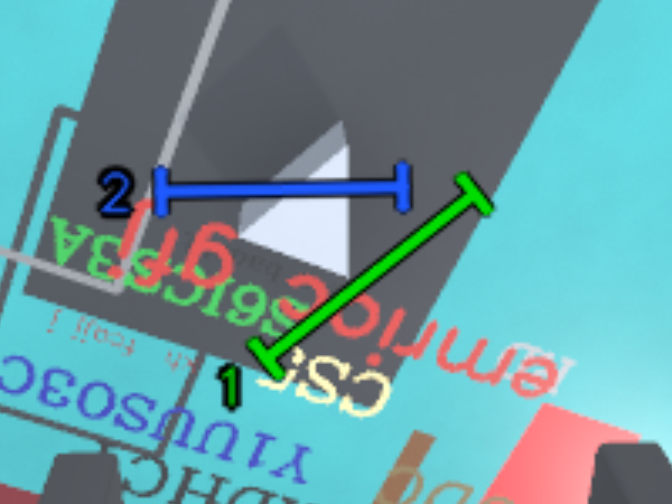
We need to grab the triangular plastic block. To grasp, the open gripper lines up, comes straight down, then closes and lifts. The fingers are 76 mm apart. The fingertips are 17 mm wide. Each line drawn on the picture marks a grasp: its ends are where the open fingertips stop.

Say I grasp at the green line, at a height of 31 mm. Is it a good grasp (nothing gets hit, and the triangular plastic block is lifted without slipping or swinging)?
No
